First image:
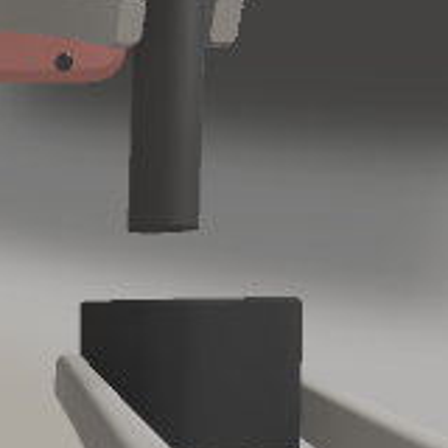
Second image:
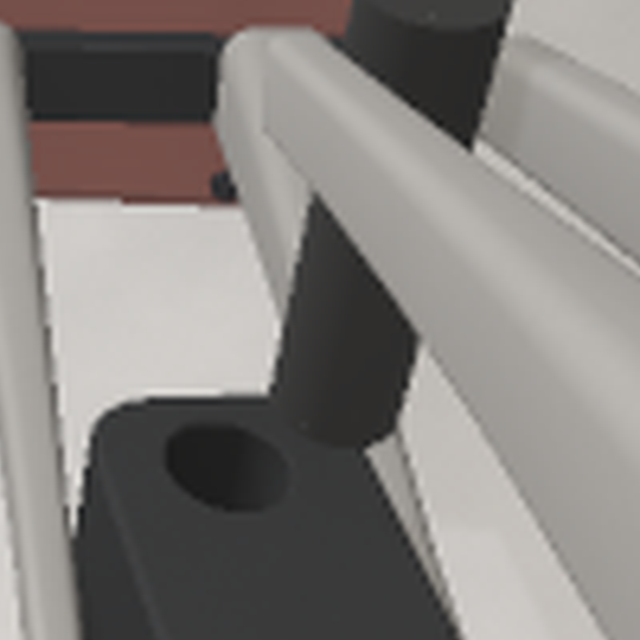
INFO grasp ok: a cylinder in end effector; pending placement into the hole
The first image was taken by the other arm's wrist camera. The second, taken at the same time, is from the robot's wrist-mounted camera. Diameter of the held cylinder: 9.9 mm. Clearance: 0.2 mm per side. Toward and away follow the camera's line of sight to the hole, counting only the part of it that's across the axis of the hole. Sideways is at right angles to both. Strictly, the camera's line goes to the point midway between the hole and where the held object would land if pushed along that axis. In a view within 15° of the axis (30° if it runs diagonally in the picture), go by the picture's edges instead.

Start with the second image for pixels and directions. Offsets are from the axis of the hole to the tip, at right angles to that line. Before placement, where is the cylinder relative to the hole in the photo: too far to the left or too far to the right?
It's too far to the right.
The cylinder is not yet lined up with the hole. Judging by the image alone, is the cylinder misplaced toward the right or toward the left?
Toward the right
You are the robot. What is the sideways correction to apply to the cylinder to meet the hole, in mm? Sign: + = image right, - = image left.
-7 mm
